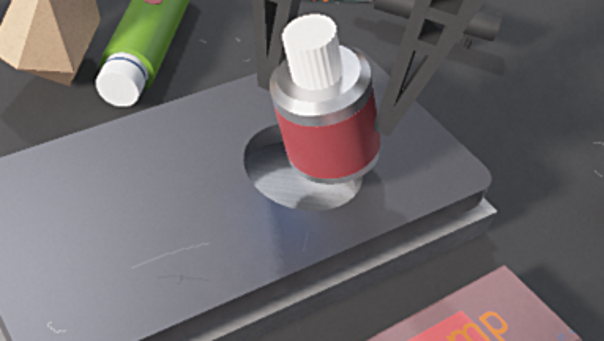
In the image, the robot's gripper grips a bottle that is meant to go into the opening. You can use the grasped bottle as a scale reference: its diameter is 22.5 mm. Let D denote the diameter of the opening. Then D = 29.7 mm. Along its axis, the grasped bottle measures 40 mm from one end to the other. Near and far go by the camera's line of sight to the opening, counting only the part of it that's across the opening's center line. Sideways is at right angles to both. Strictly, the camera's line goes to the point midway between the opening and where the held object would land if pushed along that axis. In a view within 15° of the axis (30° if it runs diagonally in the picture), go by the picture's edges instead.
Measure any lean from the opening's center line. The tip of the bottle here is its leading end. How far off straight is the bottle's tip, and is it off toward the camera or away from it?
8.0°, away from the camera

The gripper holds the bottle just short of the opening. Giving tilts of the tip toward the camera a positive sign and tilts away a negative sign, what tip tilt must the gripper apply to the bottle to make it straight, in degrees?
+8.0°

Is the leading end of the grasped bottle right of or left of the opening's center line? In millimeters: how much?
6.9 mm right
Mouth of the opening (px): [302, 164]
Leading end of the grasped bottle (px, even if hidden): [335, 153]
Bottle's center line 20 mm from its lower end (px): [323, 97]
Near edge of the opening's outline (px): [289, 207]
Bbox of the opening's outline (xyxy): [243, 122, 362, 210]
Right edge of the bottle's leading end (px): [373, 156]
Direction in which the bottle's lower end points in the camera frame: [0.30, 0.67, 0.68]
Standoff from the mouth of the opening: 4.9 mm
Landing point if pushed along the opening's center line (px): [331, 166]
